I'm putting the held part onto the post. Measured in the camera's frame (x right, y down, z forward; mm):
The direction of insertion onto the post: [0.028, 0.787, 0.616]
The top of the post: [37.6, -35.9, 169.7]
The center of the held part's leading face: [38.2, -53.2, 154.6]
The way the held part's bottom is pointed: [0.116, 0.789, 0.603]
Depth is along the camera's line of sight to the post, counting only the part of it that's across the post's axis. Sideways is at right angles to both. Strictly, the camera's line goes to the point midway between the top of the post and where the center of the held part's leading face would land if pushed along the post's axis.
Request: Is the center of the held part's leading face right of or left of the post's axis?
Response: right
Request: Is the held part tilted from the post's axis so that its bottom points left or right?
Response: right
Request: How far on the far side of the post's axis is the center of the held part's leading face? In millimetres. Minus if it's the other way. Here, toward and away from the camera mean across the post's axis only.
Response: -0.9
